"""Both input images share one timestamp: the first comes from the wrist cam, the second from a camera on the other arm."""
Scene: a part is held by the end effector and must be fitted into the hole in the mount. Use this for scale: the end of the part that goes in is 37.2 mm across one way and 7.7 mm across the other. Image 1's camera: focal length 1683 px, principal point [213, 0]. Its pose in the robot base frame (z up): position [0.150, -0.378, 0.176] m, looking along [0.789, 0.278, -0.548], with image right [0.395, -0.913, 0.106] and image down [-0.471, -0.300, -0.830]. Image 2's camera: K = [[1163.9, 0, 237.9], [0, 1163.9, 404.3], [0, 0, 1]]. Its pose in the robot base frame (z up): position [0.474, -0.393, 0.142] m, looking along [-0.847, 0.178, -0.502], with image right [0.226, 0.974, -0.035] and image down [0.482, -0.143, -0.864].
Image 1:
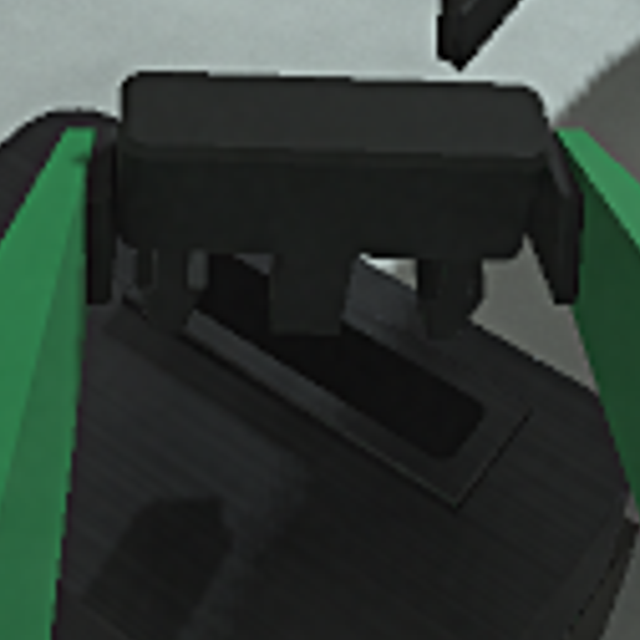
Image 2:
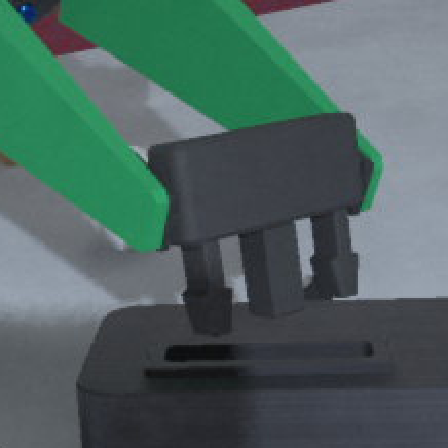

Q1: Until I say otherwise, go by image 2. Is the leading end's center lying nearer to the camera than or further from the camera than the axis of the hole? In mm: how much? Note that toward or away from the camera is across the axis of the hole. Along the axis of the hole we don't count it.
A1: 1 mm further
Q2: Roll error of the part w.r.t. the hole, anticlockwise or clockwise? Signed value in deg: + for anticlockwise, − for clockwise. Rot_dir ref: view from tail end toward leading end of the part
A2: 37.7
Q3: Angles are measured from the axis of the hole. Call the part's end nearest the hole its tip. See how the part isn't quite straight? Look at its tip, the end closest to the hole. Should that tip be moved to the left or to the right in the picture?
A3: Left
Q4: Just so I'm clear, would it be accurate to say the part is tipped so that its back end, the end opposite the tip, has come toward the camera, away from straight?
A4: No
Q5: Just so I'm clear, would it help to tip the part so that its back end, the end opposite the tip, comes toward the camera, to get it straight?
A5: Yes
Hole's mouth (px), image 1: [321, 346]
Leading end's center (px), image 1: [304, 305]
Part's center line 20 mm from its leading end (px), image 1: [321, 198]
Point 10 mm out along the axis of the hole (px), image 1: [326, 288]
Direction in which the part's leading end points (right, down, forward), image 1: [-0.05, 0.67, 0.74]
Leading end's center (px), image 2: [277, 313]
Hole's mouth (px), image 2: [268, 351]
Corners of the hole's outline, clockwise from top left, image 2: [167, 345], [370, 340], [374, 356], [163, 361]
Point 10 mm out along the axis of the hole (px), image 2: [267, 299]
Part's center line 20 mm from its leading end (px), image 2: [263, 205]
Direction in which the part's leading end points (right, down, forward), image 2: [0.14, 0.95, 0.29]
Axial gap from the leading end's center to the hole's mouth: 7 mm
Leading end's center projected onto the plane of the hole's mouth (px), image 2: [278, 348]
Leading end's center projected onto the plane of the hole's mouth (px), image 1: [301, 345]
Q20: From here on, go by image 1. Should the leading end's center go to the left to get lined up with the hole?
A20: No
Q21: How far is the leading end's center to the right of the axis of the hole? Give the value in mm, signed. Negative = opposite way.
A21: -2
